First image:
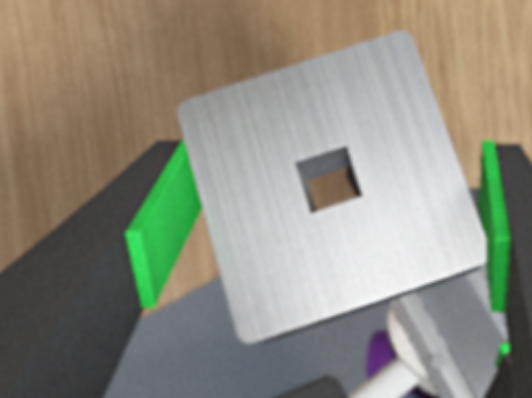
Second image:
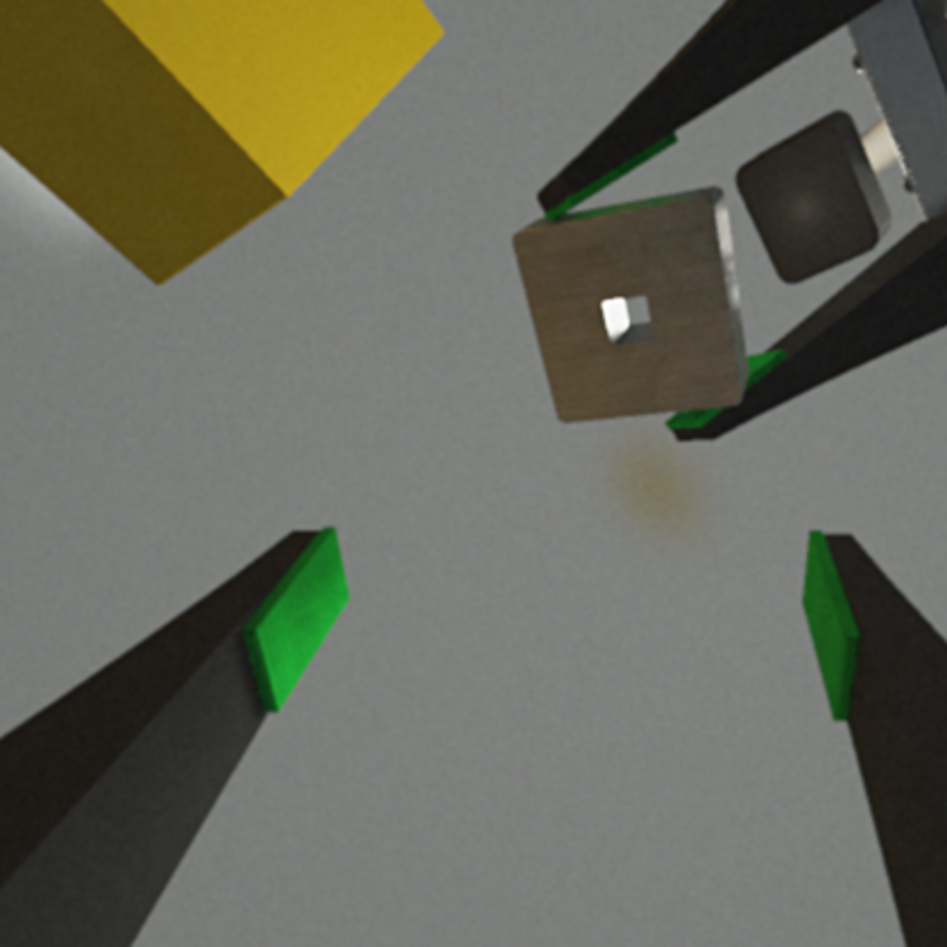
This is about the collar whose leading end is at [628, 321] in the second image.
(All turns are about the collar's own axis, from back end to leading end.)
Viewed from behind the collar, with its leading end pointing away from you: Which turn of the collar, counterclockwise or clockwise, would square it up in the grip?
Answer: Clockwise
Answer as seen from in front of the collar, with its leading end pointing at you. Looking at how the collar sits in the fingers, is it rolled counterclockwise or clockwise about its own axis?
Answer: Clockwise
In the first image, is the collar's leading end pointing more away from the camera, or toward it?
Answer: Away
